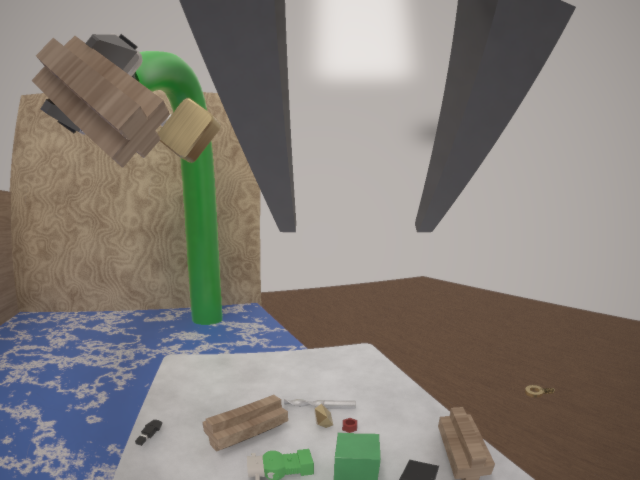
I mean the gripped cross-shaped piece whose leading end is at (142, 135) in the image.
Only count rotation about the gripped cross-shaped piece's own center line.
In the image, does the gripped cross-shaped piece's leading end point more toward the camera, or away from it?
toward
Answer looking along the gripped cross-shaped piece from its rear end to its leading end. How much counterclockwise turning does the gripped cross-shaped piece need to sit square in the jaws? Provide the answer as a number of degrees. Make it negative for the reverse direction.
-13
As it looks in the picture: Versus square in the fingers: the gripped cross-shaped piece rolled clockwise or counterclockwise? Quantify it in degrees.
13° clockwise
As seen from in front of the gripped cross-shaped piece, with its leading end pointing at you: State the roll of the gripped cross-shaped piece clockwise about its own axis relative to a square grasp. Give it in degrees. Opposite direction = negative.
13
